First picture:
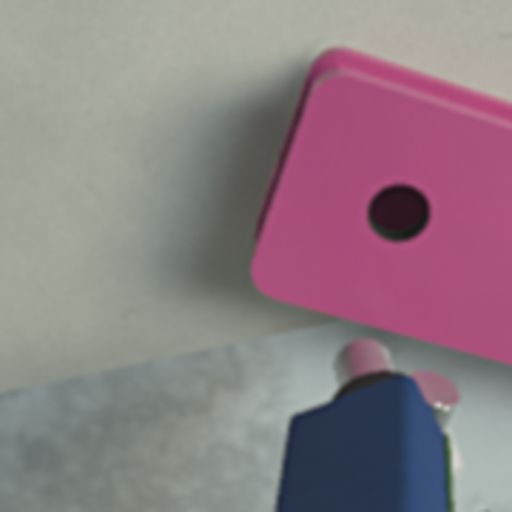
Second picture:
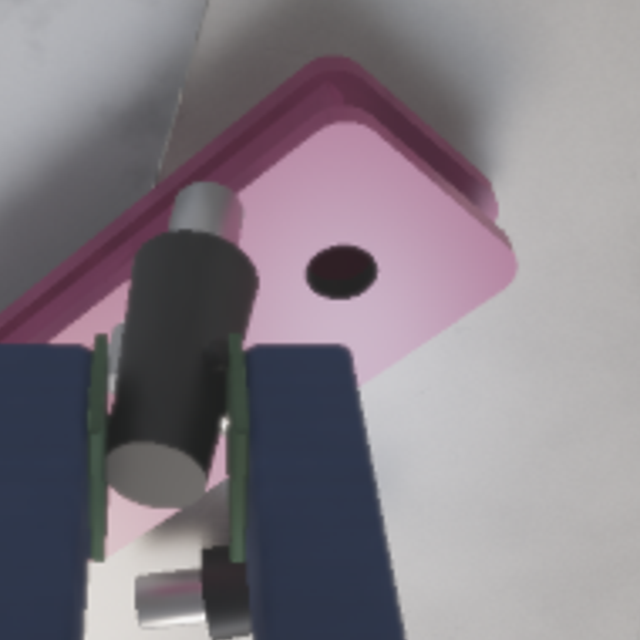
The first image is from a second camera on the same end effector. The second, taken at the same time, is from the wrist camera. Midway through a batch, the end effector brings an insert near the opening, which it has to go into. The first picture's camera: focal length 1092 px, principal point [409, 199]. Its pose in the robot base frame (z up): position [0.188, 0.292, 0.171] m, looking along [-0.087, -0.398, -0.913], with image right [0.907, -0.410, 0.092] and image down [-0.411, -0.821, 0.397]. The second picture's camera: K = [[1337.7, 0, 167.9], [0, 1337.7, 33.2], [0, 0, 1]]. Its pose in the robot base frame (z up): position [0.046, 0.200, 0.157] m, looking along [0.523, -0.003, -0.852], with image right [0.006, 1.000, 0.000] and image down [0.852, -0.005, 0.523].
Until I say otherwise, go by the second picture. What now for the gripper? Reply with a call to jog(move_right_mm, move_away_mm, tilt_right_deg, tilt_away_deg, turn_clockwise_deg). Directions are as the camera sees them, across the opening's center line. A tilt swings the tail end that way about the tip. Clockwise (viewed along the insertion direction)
jog(16.6, 17.8, 10, -3, 0)
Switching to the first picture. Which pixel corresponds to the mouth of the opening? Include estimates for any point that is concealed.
[399, 213]
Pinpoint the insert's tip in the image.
[360, 360]
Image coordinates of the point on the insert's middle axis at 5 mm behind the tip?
[366, 380]
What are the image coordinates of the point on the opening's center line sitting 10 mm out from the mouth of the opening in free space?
[404, 241]
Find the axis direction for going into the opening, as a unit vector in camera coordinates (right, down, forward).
[-0.09, -0.40, 0.91]
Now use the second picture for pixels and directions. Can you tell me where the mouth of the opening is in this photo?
[341, 272]
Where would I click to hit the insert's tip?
[209, 207]
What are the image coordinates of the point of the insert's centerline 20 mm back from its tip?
[185, 323]
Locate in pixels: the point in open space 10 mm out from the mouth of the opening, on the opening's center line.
[349, 323]
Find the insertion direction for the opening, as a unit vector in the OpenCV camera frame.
[0.00, -0.52, 0.85]
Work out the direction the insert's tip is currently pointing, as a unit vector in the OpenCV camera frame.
[0.16, -0.58, 0.80]
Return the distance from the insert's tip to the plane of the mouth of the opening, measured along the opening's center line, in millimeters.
4.9
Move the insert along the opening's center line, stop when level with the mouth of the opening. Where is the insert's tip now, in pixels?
[208, 183]
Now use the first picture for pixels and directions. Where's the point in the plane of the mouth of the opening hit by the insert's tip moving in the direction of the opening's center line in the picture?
[359, 344]
